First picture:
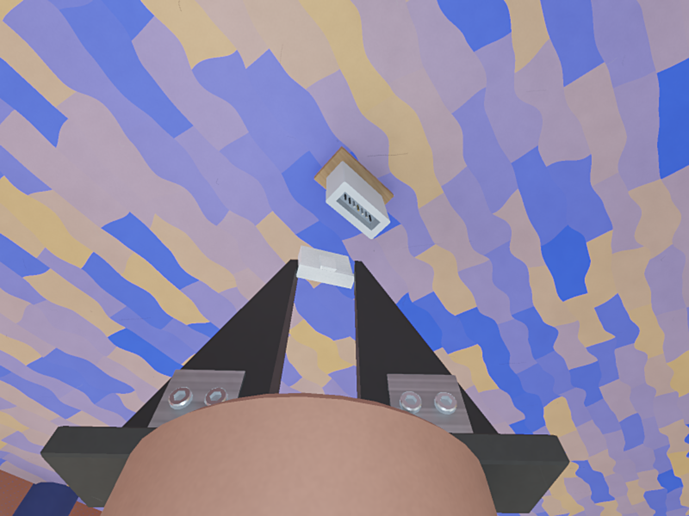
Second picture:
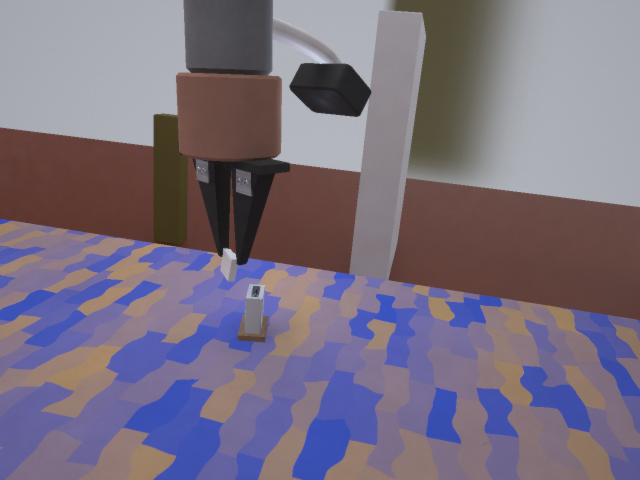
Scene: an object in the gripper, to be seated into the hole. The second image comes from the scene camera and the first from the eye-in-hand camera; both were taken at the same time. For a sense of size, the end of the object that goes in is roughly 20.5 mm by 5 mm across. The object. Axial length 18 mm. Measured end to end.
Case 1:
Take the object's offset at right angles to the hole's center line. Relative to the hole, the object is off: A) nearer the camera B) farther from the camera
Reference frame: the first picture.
B
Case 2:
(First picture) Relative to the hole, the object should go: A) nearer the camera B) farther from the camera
A
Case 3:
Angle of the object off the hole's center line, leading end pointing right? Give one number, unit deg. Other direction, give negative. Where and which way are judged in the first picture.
-4.6
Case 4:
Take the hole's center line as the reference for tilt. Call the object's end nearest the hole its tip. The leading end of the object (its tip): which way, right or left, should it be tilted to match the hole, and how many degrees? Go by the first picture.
Right, 4.6°
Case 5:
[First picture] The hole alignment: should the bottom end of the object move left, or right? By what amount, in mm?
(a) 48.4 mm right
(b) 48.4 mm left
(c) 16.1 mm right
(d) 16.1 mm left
c
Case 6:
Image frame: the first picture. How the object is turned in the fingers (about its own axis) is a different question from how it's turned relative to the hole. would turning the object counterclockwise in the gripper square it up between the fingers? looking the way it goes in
yes
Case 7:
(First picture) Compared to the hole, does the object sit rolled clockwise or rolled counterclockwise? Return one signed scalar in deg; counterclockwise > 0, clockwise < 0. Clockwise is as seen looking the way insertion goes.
24.7
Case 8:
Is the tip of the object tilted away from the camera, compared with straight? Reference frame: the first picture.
Yes
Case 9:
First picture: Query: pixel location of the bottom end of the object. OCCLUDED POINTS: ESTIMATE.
[323, 255]
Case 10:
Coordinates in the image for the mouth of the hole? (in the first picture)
[358, 211]
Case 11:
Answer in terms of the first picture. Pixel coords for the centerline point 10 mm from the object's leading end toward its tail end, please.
[324, 267]
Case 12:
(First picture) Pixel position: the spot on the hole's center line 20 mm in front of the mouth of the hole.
[362, 234]
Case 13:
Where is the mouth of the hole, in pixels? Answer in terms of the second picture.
[255, 291]
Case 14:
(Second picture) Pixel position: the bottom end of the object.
[227, 276]
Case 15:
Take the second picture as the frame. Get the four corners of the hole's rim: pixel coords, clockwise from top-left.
[253, 285], [260, 286], [258, 297], [250, 296]
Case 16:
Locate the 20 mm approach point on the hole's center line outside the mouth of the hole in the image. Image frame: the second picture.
[257, 266]
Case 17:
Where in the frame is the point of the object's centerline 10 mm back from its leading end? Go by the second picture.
[229, 263]
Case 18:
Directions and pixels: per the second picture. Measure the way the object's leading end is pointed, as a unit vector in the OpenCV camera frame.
[-0.20, 0.94, 0.28]
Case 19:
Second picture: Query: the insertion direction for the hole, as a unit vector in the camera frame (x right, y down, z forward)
[-0.09, 0.95, 0.29]
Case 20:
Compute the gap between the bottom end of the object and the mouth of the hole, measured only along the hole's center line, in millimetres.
10.2 mm
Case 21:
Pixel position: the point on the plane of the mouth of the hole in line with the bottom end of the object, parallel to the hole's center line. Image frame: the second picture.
[226, 288]
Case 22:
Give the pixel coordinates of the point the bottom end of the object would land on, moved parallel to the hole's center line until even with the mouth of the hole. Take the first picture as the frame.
[323, 243]
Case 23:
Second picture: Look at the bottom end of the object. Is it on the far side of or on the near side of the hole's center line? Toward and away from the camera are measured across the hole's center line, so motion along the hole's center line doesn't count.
far side
